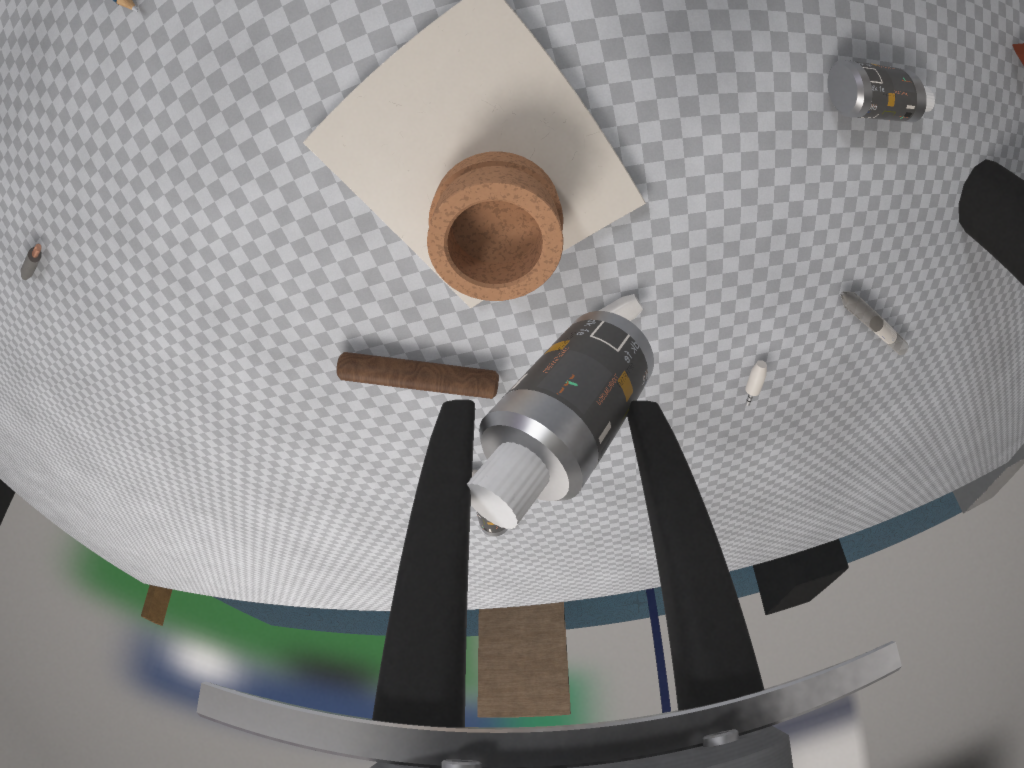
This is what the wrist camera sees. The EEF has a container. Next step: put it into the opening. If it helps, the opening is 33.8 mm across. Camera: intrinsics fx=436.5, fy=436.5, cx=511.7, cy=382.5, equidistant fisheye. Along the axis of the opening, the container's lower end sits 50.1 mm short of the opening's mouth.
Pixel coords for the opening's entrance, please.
(495, 245)

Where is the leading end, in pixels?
(612, 349)

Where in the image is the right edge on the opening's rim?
(542, 238)

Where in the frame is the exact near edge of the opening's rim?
(485, 202)

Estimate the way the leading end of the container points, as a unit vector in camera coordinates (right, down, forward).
[0.55, -0.58, 0.61]

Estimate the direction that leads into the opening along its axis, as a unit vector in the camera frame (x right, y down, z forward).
[-0.02, -0.71, 0.70]

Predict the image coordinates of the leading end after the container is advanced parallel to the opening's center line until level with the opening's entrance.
(585, 258)

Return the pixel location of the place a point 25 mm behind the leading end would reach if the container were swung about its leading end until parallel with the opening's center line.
(631, 420)

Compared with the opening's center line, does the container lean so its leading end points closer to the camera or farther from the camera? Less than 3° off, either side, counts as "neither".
Farther

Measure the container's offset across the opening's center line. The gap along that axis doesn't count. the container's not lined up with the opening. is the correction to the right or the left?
to the left

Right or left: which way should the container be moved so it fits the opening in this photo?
left

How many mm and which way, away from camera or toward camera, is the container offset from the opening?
10.2 mm away from the camera.

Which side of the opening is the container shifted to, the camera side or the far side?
The far side, 10.2 mm.

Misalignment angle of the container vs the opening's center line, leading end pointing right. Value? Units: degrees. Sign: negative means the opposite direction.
+33

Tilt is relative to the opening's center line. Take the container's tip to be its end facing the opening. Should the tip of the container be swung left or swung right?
It should be swung left.
